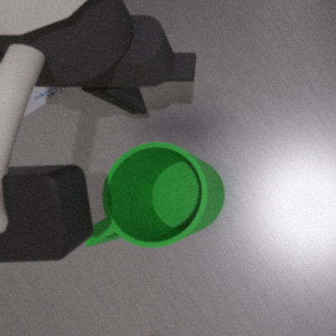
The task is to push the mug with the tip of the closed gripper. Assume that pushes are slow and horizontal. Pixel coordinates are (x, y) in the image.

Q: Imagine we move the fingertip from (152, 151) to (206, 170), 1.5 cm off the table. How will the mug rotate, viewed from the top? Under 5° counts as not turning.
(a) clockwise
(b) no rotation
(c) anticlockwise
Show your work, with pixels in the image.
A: In the image, it goes mostly right.
The center of mass is at (169, 198). Projected to the push's height, it's at (177, 198).
The push's line passes above the center of mass.
Pushing right, above the center of mass, turns it clockwise.
Answer: a
